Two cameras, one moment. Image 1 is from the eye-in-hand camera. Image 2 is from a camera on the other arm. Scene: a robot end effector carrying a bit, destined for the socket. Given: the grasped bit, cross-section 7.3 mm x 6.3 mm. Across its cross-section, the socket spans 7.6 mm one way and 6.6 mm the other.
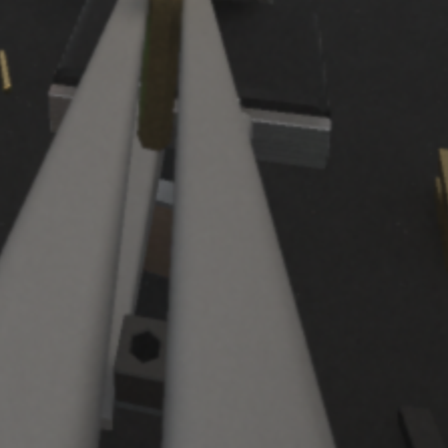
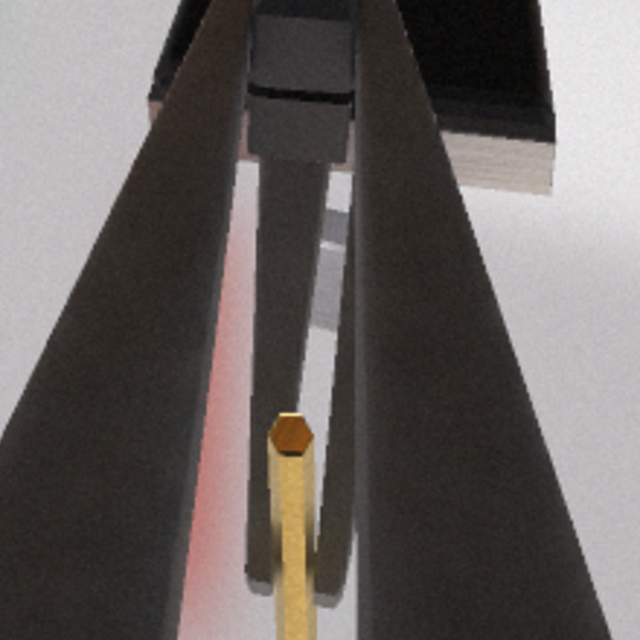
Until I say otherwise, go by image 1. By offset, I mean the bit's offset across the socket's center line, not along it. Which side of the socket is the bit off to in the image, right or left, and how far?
Right, 2 mm

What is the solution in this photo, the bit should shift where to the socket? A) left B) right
A

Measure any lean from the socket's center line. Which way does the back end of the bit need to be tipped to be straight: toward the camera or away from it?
The back end needs to be tipped away from the camera.

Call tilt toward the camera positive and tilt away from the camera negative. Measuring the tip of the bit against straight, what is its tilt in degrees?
-3°

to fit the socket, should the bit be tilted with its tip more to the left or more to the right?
right

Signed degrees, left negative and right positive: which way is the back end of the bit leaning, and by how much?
+3°

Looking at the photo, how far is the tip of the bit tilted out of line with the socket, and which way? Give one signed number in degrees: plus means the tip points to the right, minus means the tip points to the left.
-3°
